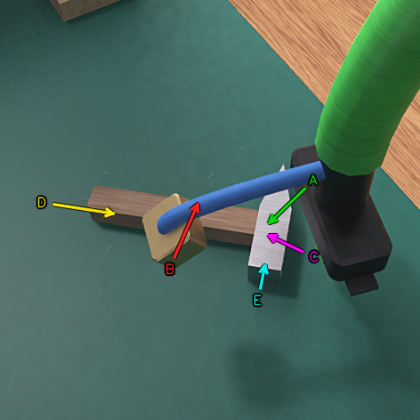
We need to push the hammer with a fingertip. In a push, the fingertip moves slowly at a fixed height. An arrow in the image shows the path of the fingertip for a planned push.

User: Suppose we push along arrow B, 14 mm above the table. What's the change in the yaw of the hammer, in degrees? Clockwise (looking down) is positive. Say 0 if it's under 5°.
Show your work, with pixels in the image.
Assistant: The push goes from (174, 257) to (197, 204).
In the image, it goes mostly up.
The center of mass is at (263, 230).
The push's line passes left of the center of mass.
Pushing up, left of the center of mass, turns it clockwise.
Answer: 31
